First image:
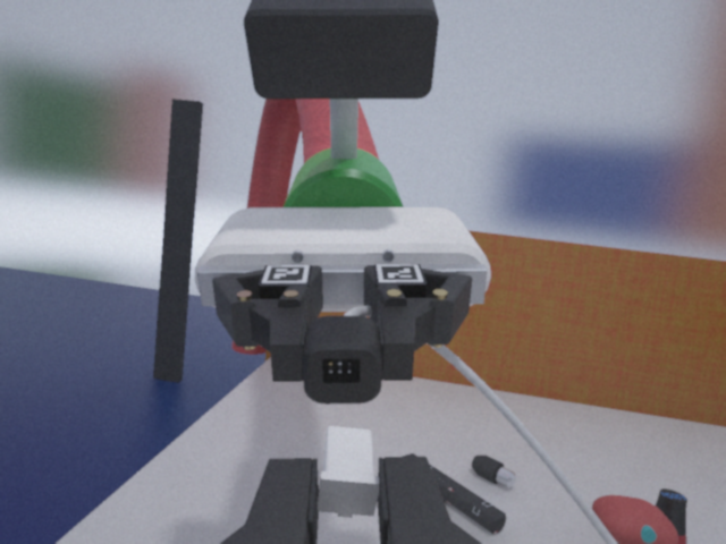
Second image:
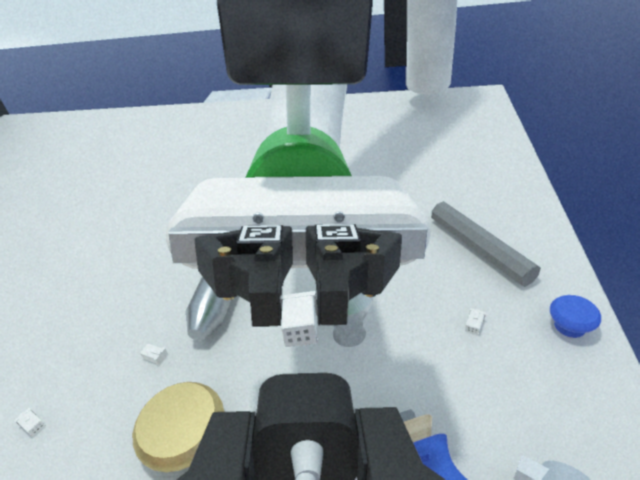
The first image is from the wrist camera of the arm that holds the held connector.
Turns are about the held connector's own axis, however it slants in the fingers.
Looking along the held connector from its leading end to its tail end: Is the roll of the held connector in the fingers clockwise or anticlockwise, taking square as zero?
anticlockwise
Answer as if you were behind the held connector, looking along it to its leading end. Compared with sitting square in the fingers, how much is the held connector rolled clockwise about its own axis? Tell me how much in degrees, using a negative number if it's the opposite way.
+8
